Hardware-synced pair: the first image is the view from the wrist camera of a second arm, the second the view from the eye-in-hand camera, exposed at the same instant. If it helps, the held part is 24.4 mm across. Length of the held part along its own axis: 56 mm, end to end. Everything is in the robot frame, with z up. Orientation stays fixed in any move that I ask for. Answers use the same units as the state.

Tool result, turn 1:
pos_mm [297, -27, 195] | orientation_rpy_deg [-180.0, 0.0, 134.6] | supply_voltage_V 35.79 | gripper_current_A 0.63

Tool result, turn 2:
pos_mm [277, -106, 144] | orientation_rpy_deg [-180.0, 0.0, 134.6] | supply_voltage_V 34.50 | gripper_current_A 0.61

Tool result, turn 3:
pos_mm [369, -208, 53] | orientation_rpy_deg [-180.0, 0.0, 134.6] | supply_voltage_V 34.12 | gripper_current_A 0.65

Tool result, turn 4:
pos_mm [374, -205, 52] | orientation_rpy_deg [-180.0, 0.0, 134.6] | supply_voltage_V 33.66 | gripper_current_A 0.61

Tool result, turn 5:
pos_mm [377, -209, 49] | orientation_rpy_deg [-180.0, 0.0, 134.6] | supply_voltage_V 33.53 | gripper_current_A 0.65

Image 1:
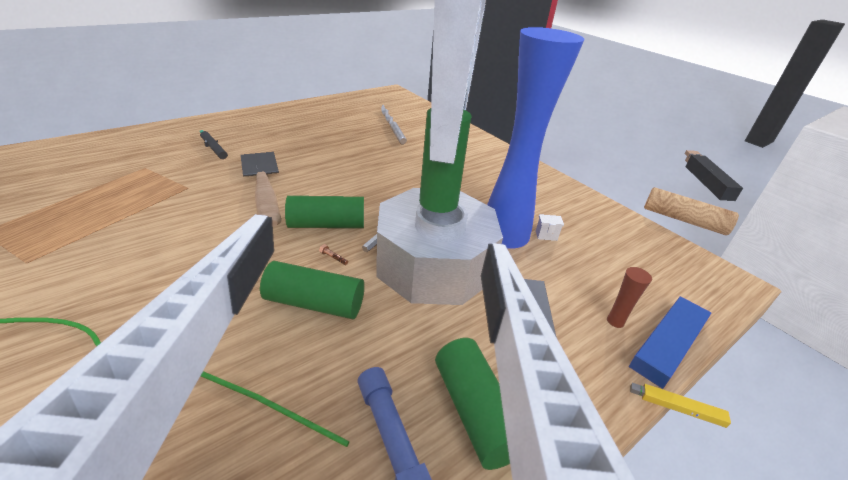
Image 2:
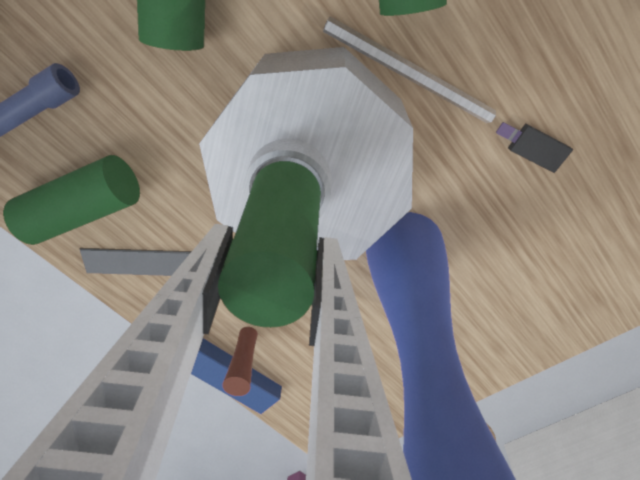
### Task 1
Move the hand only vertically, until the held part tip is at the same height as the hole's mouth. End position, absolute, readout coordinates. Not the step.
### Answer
[377, -209, 42]
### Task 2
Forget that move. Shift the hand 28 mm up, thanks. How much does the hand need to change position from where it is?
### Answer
[0, 0, 28]
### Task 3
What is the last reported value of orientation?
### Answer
[-180.0, 0.0, 134.6]
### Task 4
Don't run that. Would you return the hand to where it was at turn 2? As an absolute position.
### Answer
[277, -106, 144]
